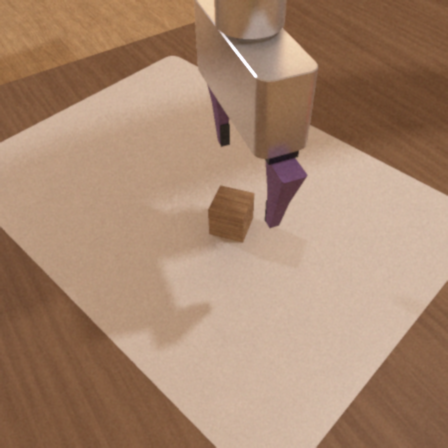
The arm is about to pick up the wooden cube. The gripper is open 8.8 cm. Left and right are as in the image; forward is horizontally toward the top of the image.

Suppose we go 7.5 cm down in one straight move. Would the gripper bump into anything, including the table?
Yes
